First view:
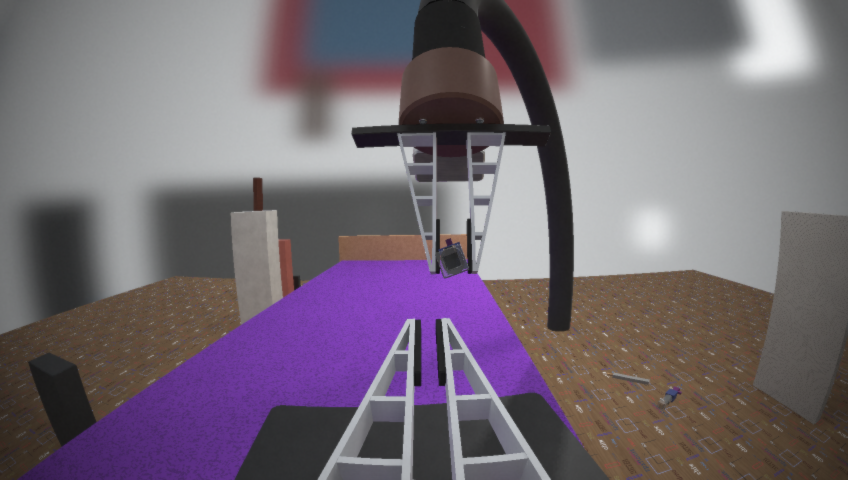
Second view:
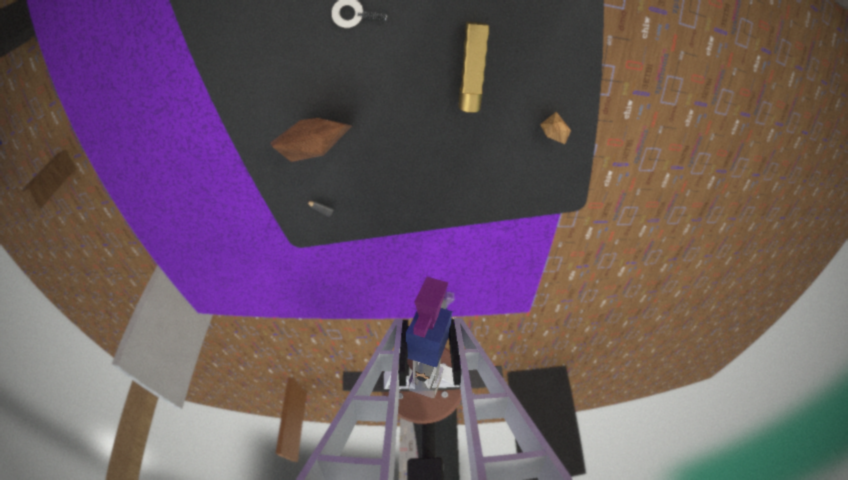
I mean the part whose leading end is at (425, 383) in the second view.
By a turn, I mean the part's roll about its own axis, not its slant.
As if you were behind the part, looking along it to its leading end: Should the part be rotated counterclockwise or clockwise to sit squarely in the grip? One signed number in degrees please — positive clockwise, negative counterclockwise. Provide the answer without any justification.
-20
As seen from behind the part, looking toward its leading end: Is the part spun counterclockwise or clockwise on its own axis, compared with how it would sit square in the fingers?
clockwise
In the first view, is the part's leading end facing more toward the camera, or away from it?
toward
